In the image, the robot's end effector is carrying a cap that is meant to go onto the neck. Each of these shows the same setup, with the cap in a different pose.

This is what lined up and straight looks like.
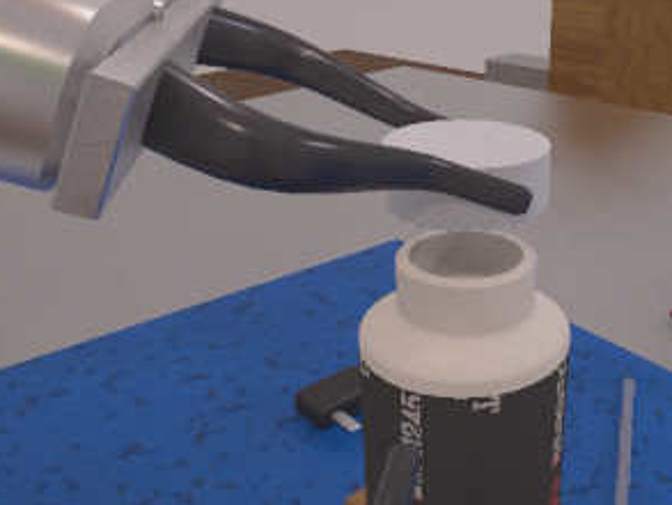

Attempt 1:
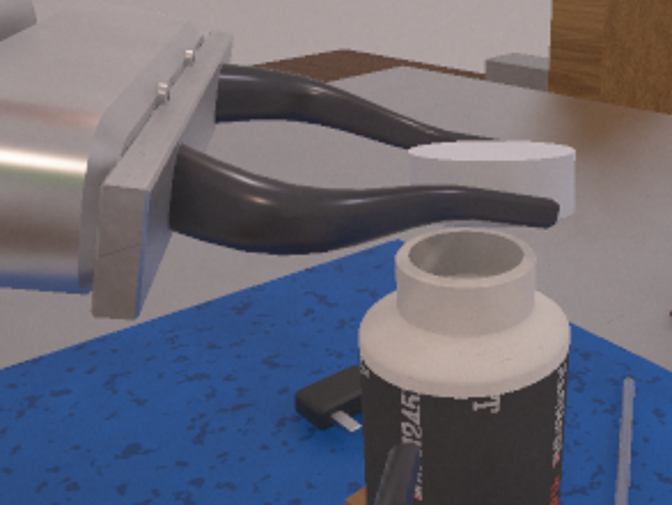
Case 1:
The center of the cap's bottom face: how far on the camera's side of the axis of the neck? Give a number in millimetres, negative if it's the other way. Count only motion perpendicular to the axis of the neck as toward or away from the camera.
3
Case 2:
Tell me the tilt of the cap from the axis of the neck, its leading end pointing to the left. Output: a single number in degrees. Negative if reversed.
-2
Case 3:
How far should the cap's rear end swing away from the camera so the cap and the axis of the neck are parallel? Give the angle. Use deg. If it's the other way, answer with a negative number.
-10

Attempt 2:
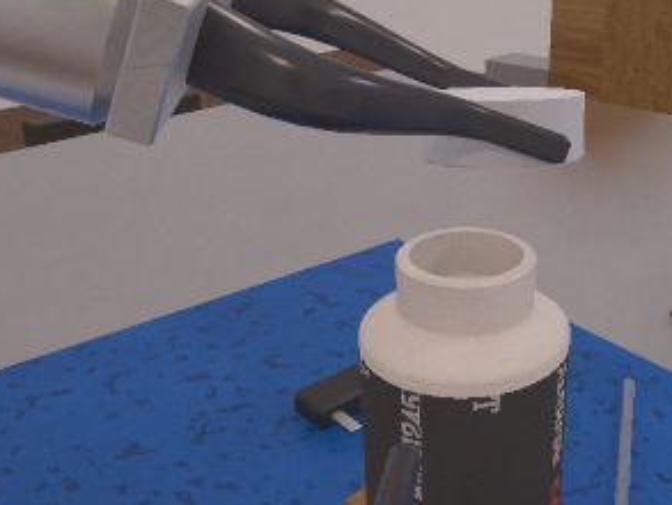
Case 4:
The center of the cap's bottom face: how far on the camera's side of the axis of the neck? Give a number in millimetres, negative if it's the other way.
-1
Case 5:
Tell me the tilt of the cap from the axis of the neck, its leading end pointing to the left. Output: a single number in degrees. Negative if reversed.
-2
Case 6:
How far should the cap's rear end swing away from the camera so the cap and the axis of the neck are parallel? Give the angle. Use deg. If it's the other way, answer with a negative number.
-9

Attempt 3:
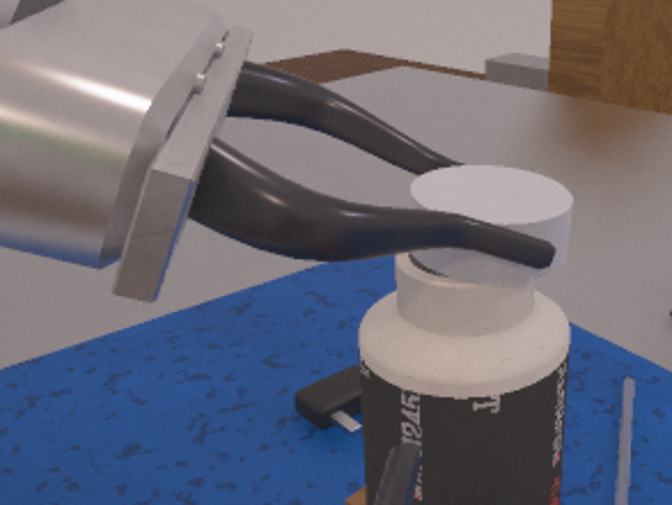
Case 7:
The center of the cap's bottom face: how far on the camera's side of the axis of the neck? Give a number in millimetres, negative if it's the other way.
-1
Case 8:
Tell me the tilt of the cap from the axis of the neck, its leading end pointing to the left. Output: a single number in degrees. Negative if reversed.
3
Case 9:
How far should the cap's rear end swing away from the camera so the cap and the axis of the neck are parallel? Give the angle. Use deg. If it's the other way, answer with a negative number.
1

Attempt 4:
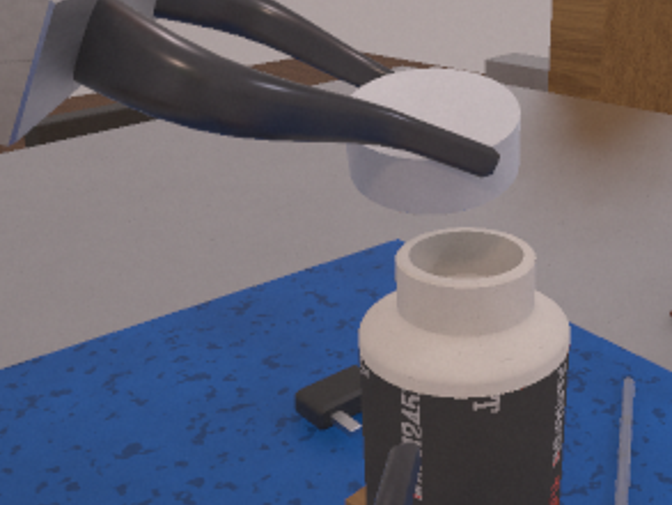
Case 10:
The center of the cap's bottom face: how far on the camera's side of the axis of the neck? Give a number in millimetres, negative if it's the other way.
1
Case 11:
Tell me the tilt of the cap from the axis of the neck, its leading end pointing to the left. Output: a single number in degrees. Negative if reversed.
-2
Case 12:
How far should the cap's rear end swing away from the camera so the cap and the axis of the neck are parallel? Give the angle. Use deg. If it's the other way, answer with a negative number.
16

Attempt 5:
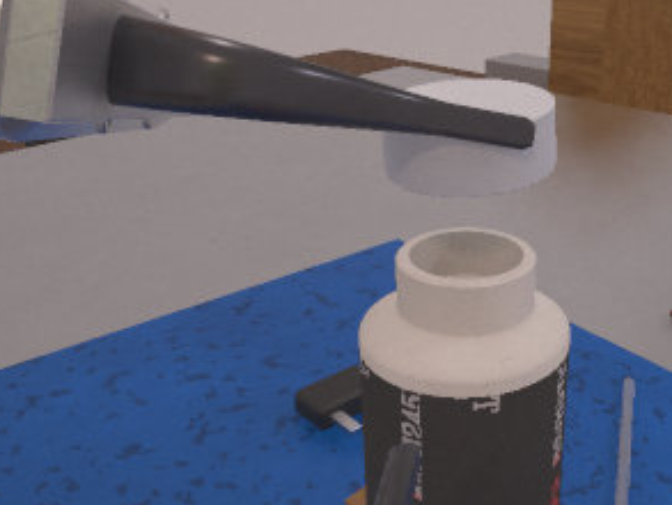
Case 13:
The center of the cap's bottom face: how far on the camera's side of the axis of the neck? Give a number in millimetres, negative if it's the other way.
4
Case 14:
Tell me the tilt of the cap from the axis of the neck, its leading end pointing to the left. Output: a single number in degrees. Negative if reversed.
-4
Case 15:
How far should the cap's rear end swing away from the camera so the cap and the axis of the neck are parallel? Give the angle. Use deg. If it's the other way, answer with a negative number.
3

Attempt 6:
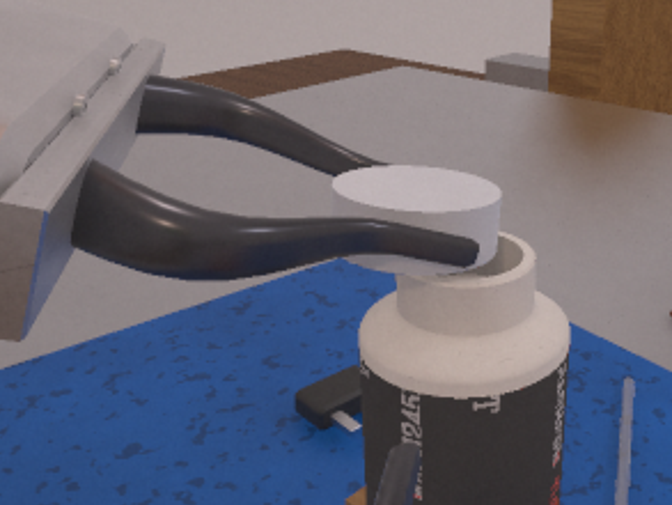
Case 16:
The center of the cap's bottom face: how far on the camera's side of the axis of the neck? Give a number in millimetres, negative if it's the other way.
3
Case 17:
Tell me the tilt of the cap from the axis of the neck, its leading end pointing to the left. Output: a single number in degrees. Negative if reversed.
4
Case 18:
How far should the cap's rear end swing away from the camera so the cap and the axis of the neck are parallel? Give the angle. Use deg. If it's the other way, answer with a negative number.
-4

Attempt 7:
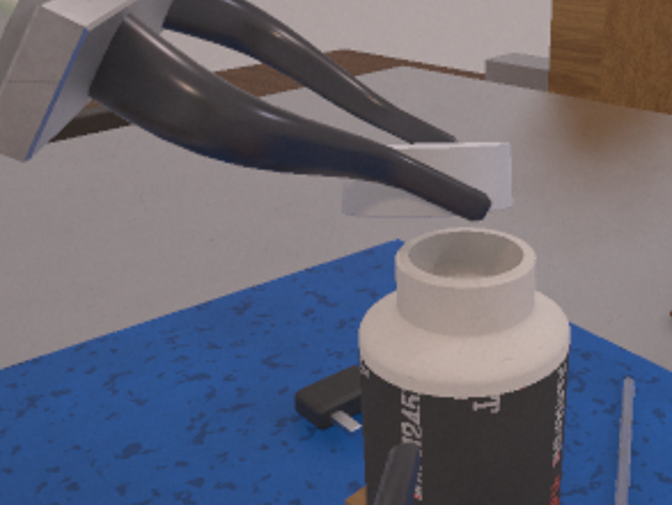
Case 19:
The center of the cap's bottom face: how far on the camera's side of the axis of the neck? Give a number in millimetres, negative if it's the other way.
5
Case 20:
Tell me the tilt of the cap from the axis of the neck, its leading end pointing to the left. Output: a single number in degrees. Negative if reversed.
-2
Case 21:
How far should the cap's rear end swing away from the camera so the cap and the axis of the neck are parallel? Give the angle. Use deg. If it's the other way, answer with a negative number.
-15
